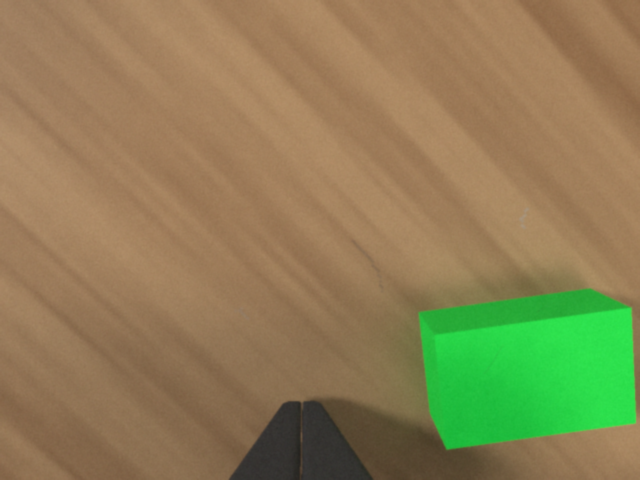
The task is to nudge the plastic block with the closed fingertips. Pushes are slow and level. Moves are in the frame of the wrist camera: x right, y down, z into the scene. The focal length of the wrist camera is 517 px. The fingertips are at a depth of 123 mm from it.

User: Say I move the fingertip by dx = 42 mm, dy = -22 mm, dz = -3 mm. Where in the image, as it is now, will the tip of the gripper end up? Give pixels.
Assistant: (480, 313)

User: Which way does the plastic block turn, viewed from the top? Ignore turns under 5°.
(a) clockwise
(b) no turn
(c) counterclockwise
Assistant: a

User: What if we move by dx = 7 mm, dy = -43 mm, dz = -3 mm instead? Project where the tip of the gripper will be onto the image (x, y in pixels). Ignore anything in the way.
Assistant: (330, 225)
